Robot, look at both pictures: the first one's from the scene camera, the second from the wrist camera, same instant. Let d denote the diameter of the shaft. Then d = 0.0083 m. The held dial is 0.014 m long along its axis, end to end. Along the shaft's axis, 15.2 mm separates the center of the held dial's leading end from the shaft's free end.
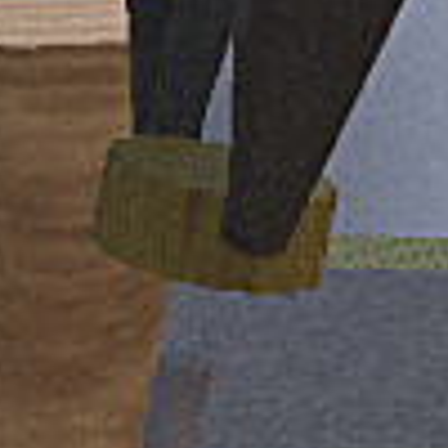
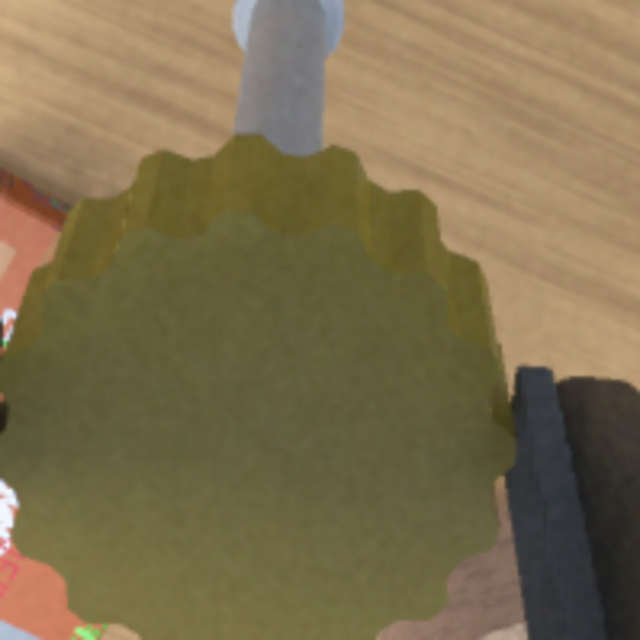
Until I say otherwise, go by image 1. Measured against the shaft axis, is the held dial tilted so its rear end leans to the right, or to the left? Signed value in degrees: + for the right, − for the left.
0.1
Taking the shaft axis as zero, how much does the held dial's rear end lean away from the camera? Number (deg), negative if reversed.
0.1
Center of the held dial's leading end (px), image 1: (205, 259)
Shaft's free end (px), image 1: (185, 359)
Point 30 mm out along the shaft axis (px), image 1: (224, 160)
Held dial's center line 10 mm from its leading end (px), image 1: (218, 192)
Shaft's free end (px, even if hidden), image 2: (265, 271)
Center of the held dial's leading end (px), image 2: (258, 359)
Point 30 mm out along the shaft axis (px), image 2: (248, 464)
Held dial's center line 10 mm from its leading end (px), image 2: (252, 428)
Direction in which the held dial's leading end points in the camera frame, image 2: [0.04, -0.38, 0.92]
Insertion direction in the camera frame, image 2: [0.04, -0.38, 0.93]
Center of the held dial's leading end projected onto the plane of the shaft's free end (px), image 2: (266, 271)
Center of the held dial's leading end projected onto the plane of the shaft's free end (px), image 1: (185, 359)
